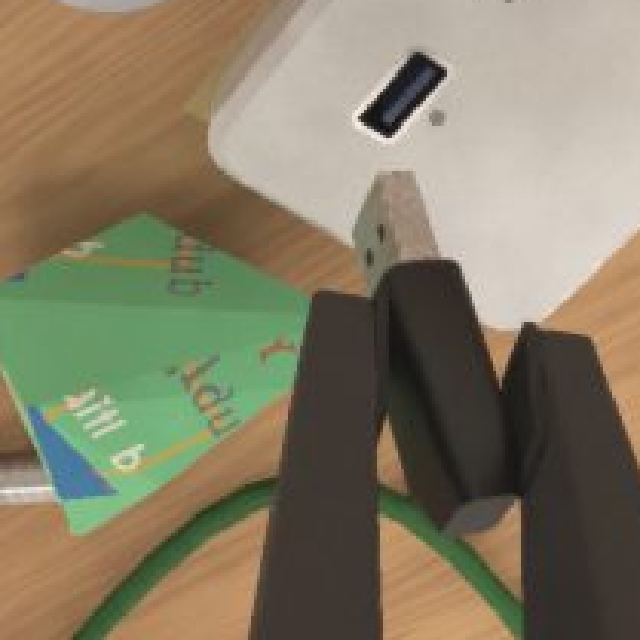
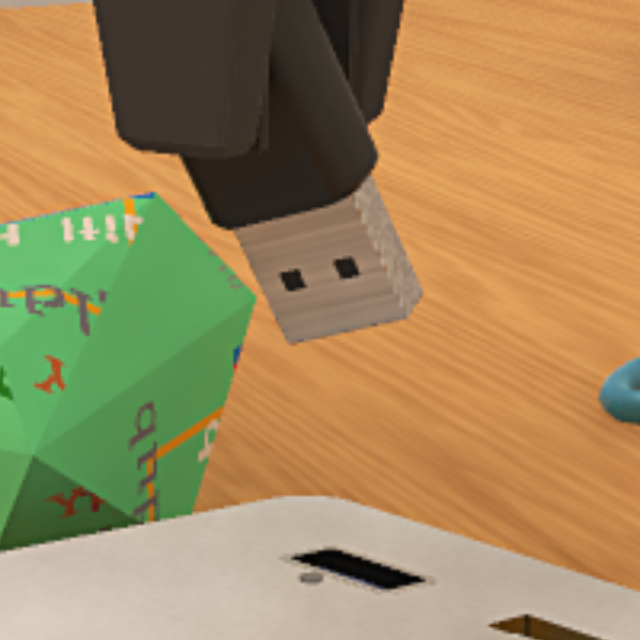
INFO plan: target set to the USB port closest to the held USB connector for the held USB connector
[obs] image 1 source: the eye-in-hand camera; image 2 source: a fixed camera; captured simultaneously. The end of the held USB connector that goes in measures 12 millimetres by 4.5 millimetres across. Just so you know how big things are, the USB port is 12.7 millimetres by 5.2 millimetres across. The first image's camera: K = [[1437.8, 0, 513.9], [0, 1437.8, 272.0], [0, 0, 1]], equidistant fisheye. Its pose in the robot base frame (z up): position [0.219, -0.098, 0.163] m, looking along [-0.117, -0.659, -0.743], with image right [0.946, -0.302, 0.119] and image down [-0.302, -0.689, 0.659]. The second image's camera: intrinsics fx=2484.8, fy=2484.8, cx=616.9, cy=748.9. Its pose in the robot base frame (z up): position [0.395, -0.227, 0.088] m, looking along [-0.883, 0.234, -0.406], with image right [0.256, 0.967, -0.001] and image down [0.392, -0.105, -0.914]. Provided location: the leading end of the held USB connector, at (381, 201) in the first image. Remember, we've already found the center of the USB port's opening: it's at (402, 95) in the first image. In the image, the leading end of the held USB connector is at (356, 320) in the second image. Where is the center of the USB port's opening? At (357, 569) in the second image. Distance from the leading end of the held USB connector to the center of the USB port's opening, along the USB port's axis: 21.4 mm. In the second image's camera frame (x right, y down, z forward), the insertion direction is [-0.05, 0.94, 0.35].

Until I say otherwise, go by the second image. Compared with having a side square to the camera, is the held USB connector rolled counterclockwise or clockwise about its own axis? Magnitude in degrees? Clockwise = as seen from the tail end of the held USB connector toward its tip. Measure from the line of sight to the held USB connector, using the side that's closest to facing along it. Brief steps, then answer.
Across its tip, its midline runs from (296, 333) to (417, 306)
Square to the camera, that would run from (292, 349) to (420, 291)
So it's rolled about 31° clockwise
Answer: clockwise, 31°

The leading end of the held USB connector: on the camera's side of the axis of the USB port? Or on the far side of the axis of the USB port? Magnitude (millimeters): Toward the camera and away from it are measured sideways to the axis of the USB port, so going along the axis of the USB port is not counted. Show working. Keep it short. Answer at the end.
The second image: tip at (356, 320), USB port at (357, 569)
The first image: tip at (381, 201), USB port at (402, 95)
Let g be the gap along the axis, d the offset away from the second image's camera, and s the offset to the right in the second image
s ≈ -0.5 mm
In the second image it looks 21.2 mm out along the axis: 0.96 g + 0.28 d = 21.2
In the first image it looks -2.2 mm across the axis (right is positive): -0.98 d - 0.2 s = -2.2
Solving: g = 21.4 mm, d = 2.3 mm
Answer: far side, 2.3 mm

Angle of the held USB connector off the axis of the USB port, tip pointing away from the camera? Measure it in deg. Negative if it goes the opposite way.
12

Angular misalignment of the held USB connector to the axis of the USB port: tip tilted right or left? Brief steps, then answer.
Tip at (356, 320)
10 mm back along its center line: (308, 216)
If it were straight, that would be at (358, 201)
The difference has a component of 50.1 px left
At about 12.07 px/mm, that's 50.1 / 12.07 = 4.2 mm
Its tail end leans asin(4.2 / 10) = 25° that way, so its tip points right
Answer: right

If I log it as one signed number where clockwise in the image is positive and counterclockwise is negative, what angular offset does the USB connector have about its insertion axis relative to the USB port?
-24°

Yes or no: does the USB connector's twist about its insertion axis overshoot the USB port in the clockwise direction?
No

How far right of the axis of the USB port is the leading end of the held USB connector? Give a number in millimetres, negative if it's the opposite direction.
-0.5
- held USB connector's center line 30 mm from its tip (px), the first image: (454, 439)
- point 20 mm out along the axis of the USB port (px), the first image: (401, 187)
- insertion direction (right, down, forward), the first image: [-0.05, -0.62, 0.78]
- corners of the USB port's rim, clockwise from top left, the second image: (287, 558), (331, 548), (429, 580), (385, 591)
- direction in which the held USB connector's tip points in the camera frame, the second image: [0.35, 0.78, 0.53]
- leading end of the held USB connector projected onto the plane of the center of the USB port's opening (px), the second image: (351, 561)
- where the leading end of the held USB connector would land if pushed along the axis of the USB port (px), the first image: (384, 102)

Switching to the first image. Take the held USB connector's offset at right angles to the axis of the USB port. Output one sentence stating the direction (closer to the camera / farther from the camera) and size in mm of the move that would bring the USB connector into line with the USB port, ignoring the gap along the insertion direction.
Move it 1.0 mm closer to the camera.
